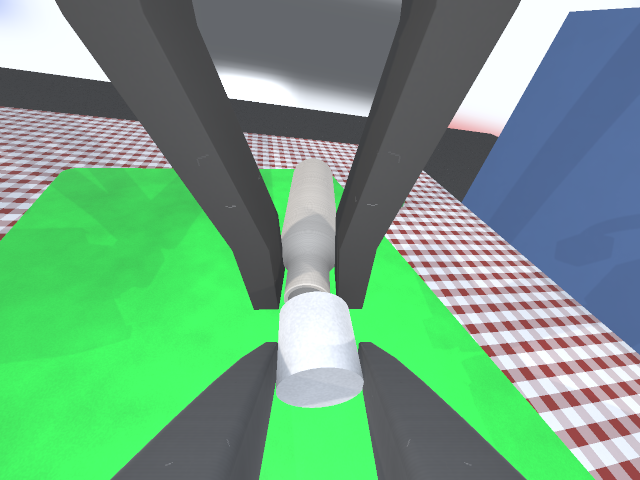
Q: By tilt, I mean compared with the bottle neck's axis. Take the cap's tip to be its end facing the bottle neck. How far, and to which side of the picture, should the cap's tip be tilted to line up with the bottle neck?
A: 5° to the right
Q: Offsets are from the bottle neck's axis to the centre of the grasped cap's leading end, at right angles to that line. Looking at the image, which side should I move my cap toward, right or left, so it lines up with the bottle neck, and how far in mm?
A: Left, 2.5 mm
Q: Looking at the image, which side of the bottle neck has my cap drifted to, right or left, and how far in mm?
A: Right, 2.5 mm
